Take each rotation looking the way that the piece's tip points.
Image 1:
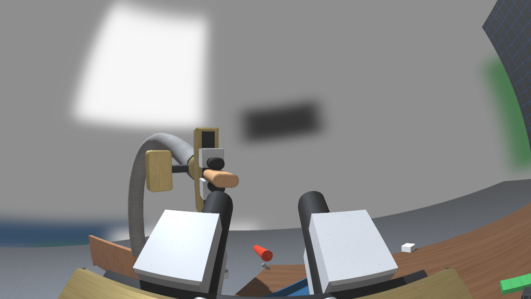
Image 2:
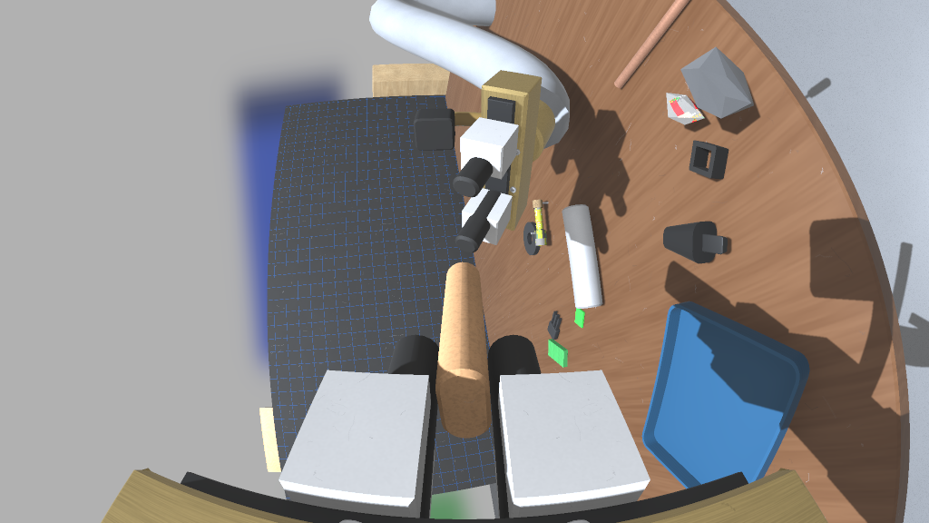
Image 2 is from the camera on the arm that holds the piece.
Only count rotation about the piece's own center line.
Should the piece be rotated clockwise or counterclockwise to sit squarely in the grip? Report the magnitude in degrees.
5° clockwise
